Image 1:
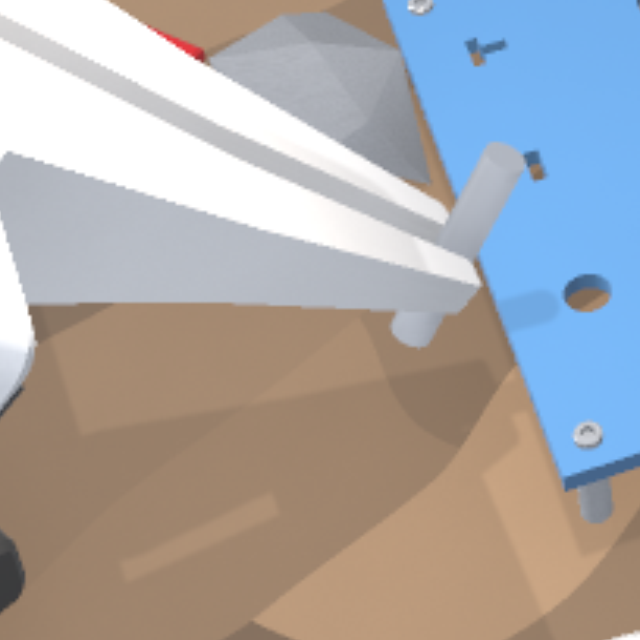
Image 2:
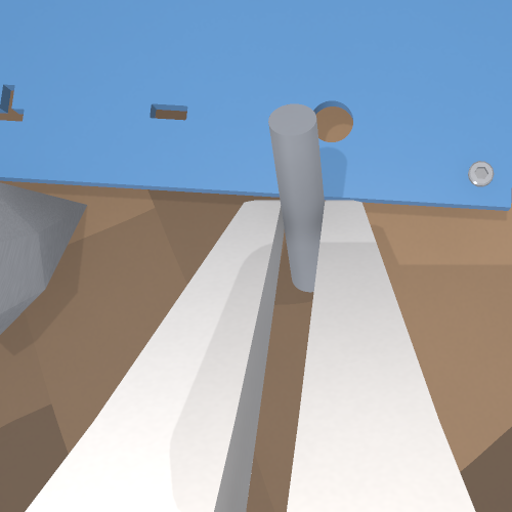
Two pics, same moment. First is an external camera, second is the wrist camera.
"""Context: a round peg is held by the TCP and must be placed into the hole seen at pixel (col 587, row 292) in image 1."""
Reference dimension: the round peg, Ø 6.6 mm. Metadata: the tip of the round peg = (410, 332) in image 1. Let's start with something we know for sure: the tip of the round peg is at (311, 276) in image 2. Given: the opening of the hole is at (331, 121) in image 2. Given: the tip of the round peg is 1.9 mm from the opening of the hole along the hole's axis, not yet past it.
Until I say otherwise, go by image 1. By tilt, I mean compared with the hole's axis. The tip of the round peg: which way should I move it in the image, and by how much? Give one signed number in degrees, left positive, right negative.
-31°
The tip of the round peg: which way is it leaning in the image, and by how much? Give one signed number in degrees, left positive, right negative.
31°
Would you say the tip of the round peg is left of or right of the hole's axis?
left
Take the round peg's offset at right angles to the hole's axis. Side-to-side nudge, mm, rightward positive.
27.6 mm
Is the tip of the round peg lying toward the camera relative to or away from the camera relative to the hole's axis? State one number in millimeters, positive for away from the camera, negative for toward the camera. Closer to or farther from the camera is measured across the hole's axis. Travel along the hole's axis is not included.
-3.3
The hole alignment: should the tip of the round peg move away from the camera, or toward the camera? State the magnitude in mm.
3.3 mm away
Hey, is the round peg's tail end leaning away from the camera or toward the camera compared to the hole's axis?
away
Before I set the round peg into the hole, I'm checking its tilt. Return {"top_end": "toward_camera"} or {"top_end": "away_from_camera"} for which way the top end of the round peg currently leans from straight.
{"top_end": "away_from_camera"}
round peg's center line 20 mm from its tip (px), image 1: (464, 233)
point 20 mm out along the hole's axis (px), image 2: (324, 83)
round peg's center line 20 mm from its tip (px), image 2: (301, 194)
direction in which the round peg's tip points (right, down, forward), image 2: [0.01, 0.67, 0.74]
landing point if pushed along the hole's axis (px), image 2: (312, 277)
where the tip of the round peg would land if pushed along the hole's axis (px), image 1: (412, 340)
